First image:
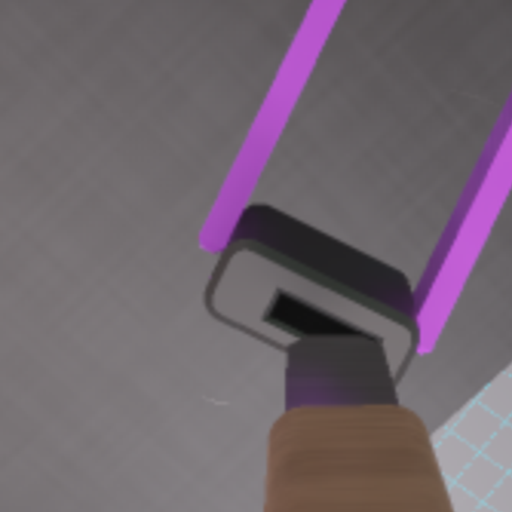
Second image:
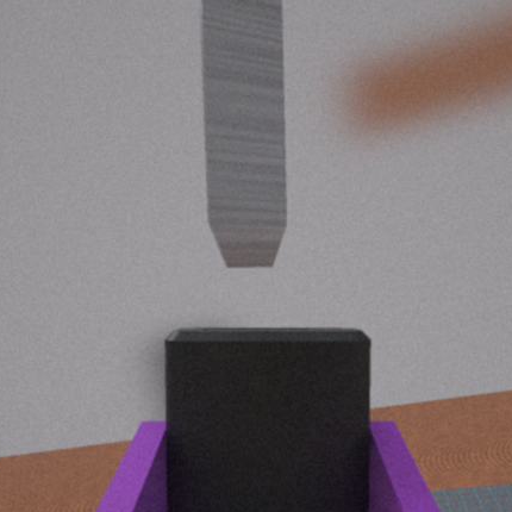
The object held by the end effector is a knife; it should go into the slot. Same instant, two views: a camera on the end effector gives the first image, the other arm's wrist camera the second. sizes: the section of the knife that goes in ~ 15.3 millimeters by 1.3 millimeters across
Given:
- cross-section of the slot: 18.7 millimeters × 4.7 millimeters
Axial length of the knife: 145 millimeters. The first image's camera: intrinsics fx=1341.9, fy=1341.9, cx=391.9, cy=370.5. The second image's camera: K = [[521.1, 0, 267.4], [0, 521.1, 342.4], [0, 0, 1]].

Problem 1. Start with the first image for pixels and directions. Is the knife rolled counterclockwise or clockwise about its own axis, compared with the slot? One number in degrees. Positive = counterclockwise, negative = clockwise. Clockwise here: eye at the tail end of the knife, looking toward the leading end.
27
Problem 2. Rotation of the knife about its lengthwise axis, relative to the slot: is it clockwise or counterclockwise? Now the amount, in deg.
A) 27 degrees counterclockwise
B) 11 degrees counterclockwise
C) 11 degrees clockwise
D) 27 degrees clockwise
A
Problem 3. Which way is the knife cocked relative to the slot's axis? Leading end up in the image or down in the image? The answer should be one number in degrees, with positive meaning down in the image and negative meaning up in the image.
1
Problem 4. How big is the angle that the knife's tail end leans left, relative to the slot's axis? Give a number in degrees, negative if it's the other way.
-2
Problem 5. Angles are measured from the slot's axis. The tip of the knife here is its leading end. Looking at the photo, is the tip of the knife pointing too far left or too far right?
It's pointing too far left.
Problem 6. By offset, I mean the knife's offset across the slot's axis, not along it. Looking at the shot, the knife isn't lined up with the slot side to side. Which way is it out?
Right
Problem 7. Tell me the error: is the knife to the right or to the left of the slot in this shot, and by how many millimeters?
To the right, 1.9 millimeters
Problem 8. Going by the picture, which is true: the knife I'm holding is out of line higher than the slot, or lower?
higher
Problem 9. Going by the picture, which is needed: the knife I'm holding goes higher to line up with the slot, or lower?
lower
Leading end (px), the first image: (333, 337)
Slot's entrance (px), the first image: (322, 329)
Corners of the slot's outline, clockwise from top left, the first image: (279, 293), (377, 341), (364, 364), (267, 317)
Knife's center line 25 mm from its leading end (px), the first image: (338, 378)
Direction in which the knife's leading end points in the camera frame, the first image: [-0.07, -0.26, 0.96]
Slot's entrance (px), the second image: (256, 329)
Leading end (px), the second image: (250, 267)
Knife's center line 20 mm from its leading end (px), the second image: (246, 155)
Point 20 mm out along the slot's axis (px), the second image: (255, 222)
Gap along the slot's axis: 11.4 mm
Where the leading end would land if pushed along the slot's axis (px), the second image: (250, 329)
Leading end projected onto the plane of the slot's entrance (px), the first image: (333, 321)
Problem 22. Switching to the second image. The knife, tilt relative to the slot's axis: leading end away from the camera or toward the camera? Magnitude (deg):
2 degrees away
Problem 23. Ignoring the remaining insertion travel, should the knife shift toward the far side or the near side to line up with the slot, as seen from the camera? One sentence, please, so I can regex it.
It should shift toward the far side.
